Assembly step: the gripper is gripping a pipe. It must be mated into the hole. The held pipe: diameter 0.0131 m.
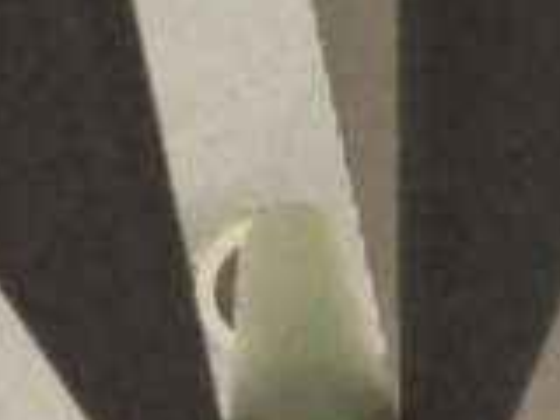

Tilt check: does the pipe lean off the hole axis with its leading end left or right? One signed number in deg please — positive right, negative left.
13
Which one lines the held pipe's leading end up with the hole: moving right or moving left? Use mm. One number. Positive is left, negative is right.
-3.7
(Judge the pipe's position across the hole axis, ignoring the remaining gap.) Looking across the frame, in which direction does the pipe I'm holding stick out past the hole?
To the left.
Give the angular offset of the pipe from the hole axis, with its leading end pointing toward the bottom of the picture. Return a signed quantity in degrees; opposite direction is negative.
-2
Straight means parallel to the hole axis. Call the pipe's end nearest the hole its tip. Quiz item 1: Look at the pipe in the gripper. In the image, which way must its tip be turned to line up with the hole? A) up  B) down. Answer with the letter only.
B
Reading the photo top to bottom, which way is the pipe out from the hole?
Toward the top
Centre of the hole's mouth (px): [267, 289]
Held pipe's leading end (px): [294, 258]
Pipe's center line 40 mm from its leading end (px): [306, 374]
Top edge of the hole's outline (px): [267, 234]
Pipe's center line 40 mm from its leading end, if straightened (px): [405, 354]
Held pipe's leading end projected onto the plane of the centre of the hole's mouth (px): [241, 213]
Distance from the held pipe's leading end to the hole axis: 11.4 mm
